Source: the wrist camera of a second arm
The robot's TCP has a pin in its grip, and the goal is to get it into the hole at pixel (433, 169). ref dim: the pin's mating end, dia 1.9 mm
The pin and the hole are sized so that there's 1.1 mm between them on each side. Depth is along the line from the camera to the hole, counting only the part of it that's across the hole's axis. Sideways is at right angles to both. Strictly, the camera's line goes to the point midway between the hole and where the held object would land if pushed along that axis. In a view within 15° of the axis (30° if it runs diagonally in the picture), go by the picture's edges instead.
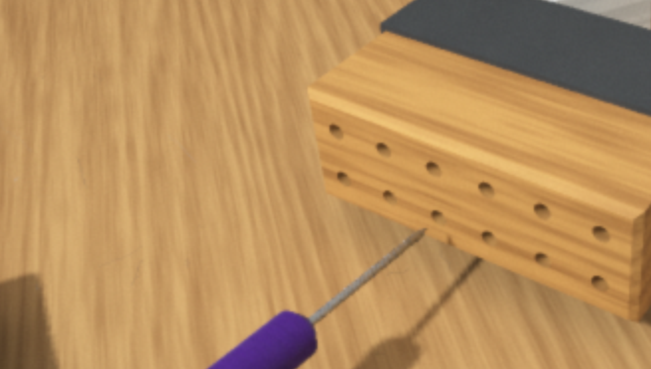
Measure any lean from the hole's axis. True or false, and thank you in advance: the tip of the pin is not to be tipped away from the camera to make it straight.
True

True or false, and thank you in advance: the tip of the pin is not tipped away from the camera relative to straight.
False

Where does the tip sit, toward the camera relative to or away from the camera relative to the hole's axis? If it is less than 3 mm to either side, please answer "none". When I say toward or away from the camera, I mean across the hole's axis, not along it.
Away

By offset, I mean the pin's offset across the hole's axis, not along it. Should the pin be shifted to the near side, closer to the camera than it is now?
Yes

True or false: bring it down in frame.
False

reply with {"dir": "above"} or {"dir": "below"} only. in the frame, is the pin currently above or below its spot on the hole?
{"dir": "below"}

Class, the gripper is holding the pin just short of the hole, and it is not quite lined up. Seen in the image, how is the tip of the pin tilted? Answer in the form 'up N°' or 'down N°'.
down 3.9°

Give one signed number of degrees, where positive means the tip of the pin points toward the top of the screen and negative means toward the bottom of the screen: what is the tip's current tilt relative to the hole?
-3.9

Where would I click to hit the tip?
[426, 228]

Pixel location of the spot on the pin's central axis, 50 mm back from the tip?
[265, 358]

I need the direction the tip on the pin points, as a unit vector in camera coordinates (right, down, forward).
[0.51, -0.43, 0.75]

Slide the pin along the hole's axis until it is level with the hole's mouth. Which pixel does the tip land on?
[443, 212]
